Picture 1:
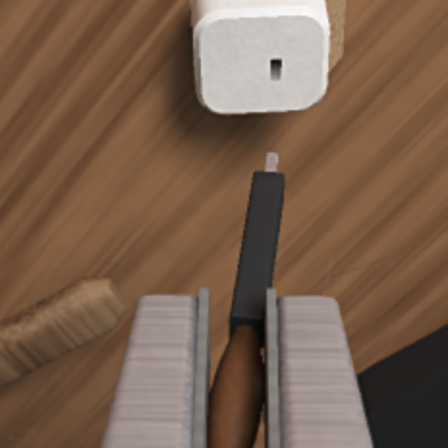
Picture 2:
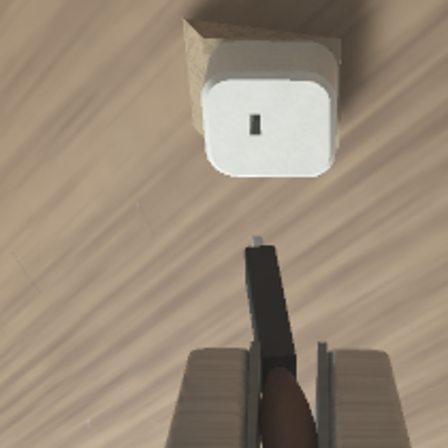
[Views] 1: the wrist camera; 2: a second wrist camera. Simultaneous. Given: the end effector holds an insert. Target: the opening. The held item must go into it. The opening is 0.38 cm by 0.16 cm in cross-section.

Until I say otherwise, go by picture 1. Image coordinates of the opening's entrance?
(275, 70)

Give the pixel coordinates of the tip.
(272, 161)

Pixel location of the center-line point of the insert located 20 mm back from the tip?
(254, 281)

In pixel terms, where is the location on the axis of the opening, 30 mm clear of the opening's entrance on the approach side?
(291, 206)

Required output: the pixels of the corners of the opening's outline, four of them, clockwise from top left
(270, 59), (281, 58), (281, 80), (270, 81)

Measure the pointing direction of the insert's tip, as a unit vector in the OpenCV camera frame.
[0.14, -0.82, 0.56]

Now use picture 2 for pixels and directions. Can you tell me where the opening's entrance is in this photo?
(255, 125)

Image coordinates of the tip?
(257, 245)

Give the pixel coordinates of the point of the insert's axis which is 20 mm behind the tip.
(272, 336)

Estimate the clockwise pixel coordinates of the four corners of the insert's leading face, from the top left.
(251, 235), (261, 234), (262, 256), (252, 257)

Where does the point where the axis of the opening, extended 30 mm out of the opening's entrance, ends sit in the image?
(236, 255)

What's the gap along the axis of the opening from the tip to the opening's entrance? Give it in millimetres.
24.5 mm

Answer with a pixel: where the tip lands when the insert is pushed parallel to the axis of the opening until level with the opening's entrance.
(269, 141)

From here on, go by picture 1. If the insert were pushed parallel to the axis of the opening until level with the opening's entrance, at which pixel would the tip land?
(261, 53)

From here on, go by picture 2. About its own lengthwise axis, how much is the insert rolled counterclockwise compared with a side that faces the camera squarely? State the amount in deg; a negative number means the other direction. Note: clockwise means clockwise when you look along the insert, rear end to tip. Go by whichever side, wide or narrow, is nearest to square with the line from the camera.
-7

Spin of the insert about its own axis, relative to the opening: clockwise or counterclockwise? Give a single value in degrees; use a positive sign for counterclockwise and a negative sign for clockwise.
-2

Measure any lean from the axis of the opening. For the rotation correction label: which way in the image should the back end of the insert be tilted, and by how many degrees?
Left, 9°

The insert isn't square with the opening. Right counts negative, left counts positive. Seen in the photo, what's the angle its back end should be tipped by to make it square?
9°

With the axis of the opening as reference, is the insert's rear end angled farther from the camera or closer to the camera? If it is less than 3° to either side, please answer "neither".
closer

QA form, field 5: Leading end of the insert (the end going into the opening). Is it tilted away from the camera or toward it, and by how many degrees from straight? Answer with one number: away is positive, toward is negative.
8°

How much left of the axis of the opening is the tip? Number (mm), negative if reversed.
-2.5

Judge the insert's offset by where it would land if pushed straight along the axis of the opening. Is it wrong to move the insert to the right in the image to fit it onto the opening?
Yes

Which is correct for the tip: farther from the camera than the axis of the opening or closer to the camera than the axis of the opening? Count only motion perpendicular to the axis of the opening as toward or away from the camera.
farther

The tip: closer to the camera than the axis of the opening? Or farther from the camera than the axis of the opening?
farther

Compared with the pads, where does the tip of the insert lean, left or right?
left

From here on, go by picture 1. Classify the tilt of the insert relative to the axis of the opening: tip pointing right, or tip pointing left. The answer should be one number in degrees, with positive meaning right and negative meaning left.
11
